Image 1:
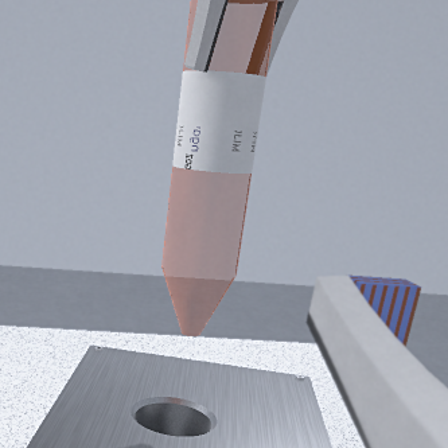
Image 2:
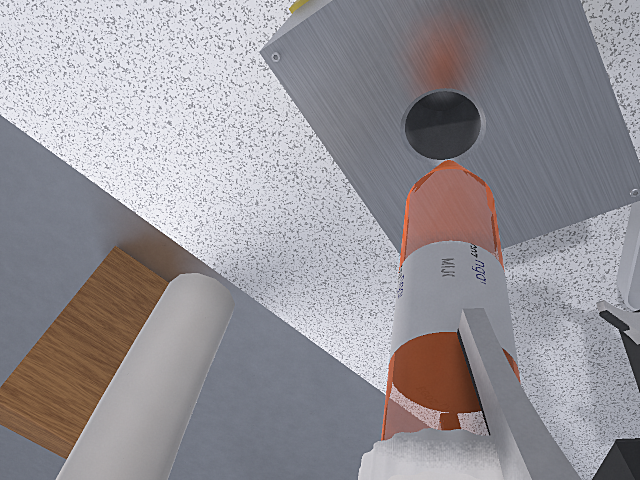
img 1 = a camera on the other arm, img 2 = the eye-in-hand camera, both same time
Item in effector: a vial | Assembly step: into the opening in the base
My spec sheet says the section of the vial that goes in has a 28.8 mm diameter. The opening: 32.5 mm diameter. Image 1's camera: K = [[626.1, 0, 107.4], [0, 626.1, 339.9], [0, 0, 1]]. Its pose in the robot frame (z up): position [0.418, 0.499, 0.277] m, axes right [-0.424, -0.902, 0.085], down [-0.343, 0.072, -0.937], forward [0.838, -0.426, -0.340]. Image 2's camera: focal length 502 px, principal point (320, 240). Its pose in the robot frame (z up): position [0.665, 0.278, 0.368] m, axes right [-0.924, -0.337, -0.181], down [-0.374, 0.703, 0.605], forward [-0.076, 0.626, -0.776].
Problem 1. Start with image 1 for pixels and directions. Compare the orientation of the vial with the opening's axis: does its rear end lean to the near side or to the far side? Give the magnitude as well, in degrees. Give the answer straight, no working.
far side, 0.3 degrees
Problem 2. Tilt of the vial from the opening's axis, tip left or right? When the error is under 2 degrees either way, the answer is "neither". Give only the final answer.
neither
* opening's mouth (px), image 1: (173, 415)
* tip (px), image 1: (190, 333)
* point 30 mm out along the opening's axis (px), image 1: (182, 349)
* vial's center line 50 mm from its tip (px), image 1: (207, 207)
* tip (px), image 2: (448, 168)
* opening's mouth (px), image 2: (442, 129)
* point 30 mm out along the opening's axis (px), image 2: (442, 162)
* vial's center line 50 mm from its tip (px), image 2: (449, 251)
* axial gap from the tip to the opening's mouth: 37.0 mm
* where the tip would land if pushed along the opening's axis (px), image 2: (447, 126)
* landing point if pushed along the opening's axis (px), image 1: (179, 416)
